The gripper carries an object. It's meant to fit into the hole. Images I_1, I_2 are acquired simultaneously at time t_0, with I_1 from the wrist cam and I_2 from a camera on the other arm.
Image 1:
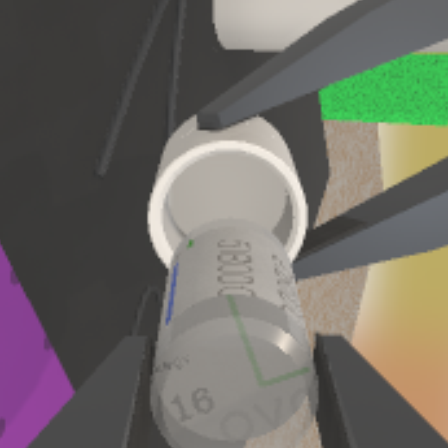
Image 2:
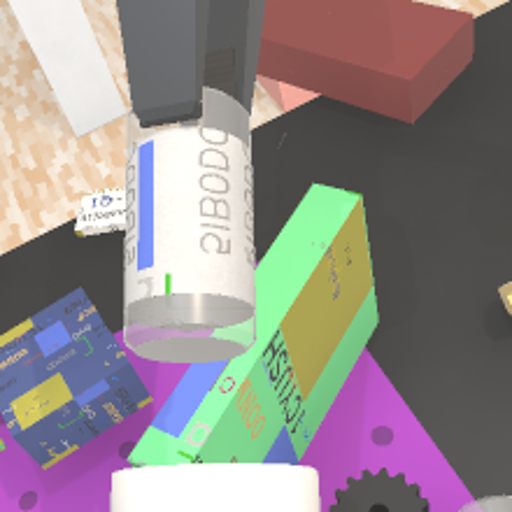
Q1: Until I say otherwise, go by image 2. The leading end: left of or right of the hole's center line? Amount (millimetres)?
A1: Left, 4.4 mm

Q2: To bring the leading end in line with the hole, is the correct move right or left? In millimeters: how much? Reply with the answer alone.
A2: Right, 4.4 mm

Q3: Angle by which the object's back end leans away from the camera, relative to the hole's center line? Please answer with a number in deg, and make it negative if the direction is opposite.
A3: 0

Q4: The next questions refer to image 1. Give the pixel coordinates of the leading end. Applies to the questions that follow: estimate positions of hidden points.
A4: (230, 274)

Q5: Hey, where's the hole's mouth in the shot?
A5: (227, 219)

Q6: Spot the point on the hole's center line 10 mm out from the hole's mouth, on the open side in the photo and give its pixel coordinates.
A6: (228, 232)

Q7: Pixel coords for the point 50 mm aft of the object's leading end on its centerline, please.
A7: (234, 390)

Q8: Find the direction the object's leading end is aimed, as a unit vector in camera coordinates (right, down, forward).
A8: [-0.03, -0.21, 0.98]

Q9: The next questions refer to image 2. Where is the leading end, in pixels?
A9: (190, 350)

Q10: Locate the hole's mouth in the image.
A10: (214, 472)

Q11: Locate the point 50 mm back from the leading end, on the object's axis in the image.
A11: (188, 130)

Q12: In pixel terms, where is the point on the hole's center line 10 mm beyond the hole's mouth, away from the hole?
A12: (213, 421)

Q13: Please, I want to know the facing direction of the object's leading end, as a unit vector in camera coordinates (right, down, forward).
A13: [0.01, 0.97, -0.24]

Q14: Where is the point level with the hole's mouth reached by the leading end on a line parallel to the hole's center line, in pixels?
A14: (191, 473)

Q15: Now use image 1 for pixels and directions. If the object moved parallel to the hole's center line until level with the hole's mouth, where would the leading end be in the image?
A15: (229, 236)

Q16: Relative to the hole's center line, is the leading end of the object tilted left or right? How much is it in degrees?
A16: 0 degrees
